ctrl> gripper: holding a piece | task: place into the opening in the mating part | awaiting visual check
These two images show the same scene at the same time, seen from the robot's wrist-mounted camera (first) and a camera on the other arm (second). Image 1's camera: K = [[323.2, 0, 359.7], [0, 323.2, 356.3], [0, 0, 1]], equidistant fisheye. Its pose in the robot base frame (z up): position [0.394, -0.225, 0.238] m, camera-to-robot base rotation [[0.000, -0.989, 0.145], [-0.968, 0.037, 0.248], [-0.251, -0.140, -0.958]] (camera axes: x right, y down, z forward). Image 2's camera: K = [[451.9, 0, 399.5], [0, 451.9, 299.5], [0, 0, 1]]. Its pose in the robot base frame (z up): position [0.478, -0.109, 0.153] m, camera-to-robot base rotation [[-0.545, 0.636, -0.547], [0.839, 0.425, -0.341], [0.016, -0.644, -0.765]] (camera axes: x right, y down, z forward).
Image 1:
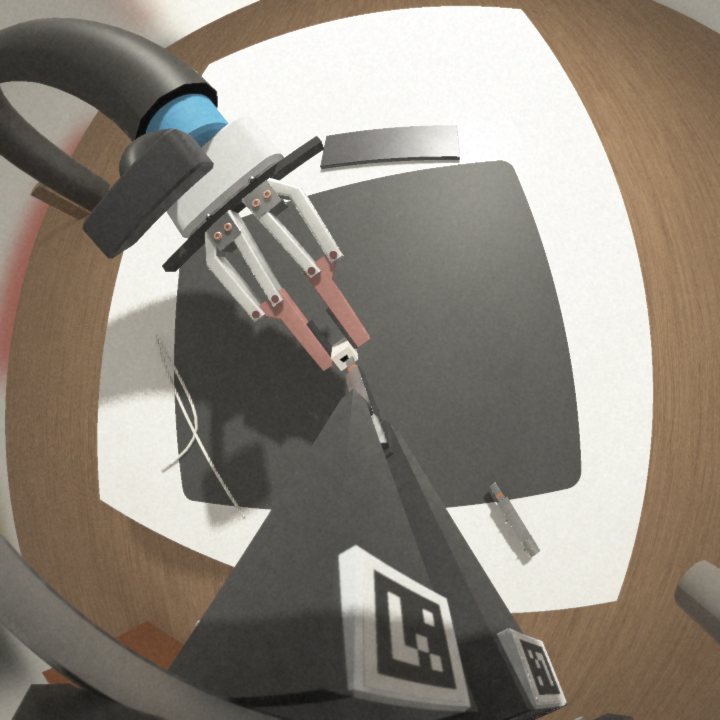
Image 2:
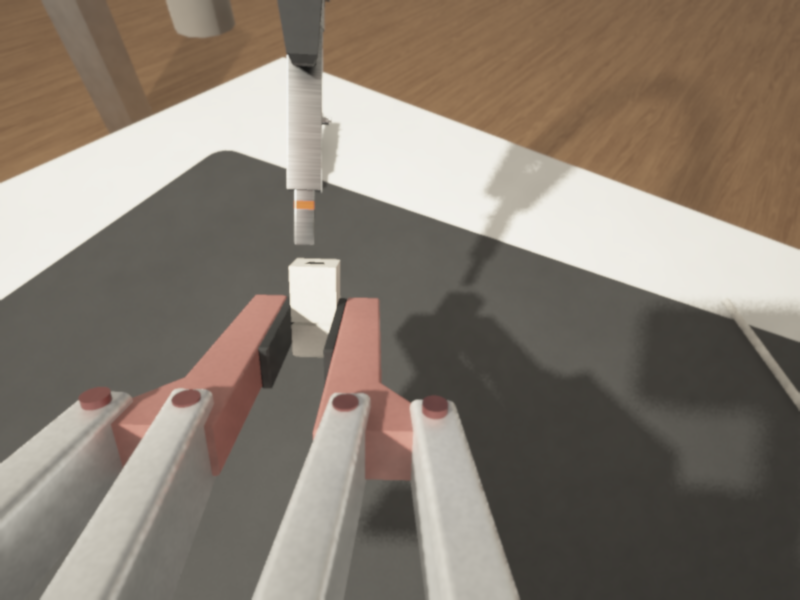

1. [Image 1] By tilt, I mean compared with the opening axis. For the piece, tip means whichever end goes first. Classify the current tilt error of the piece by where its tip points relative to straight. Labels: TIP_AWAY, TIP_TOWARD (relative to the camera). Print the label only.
TIP_TOWARD
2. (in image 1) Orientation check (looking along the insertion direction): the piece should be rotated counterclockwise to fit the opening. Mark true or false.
False
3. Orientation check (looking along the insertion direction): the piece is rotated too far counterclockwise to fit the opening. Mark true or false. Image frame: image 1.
True
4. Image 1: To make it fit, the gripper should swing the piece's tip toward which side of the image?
Right
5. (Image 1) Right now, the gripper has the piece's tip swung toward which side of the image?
Left
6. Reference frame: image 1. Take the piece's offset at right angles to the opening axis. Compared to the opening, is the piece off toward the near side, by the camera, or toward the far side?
Toward the near side, 0.7 mm.
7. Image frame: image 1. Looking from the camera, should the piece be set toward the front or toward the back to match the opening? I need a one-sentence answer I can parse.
It should be set toward the back.
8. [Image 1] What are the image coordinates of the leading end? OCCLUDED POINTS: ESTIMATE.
(350, 360)
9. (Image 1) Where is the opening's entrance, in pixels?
(344, 358)
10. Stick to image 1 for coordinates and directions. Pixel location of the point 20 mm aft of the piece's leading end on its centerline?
(356, 379)
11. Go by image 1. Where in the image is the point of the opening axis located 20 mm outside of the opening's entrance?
(345, 372)
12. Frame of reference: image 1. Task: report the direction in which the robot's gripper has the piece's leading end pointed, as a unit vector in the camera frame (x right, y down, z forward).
[-0.17, -0.47, 0.87]
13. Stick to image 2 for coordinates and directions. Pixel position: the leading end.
(304, 244)
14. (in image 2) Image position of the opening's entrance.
(315, 263)
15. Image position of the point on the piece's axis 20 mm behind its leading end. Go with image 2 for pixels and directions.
(304, 166)
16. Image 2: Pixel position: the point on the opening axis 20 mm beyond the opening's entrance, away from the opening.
(313, 184)
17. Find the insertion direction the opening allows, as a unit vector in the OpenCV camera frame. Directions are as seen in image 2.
[-0.03, 0.95, 0.30]
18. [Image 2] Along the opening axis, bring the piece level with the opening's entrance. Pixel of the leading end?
(305, 261)
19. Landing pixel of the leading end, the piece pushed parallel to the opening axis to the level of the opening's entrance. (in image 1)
(350, 357)
